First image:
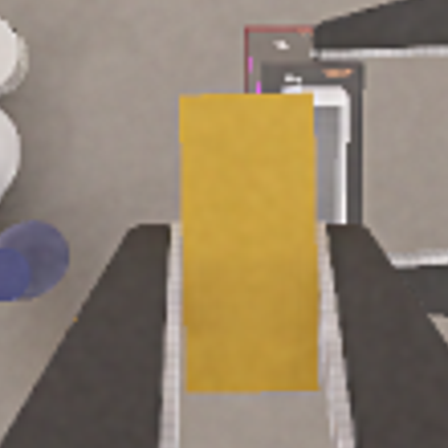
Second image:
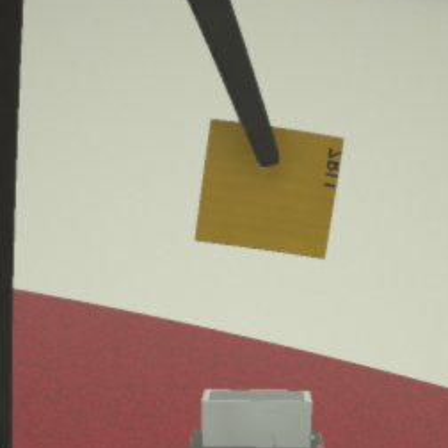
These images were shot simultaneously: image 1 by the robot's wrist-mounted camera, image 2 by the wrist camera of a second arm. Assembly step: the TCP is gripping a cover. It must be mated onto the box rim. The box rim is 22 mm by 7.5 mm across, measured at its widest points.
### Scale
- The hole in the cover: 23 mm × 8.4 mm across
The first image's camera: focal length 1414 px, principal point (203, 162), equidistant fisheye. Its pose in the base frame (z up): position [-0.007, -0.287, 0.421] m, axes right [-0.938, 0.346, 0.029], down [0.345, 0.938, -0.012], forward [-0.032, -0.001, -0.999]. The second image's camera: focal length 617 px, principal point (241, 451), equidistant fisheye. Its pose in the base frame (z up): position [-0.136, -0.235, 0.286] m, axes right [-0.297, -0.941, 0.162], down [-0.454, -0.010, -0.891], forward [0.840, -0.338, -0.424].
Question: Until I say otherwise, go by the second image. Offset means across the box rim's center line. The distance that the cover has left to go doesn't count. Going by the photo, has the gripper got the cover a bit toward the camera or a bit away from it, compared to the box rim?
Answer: A bit away from the camera, 10 mm.

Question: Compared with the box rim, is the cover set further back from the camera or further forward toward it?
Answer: Further back

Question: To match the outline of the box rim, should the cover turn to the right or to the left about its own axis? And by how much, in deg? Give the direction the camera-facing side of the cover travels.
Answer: Left, 1 deg

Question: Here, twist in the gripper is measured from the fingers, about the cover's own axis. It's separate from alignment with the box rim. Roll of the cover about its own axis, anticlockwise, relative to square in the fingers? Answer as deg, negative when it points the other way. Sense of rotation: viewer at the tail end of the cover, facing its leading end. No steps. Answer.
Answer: 1

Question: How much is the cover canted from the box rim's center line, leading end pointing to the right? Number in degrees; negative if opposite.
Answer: -8

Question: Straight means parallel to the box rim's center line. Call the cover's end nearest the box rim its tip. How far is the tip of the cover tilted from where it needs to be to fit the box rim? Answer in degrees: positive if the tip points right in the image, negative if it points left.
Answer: -8°
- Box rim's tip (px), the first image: (317, 182)
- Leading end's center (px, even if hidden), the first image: (244, 226)
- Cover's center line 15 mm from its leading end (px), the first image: (247, 236)
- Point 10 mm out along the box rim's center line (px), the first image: (323, 195)
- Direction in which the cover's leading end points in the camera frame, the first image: [0.01, -0.02, 1.00]
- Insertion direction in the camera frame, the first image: [0.01, -0.15, 0.99]
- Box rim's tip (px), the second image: (257, 395)
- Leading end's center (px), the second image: (259, 247)
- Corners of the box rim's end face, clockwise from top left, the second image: (205, 389), (309, 391), (312, 402), (201, 400)
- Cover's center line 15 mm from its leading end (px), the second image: (269, 177)
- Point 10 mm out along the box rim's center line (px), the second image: (257, 347)
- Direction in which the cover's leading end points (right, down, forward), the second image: [-0.14, 0.91, 0.39]
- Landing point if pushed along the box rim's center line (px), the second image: (258, 382)
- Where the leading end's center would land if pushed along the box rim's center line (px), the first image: (239, 181)
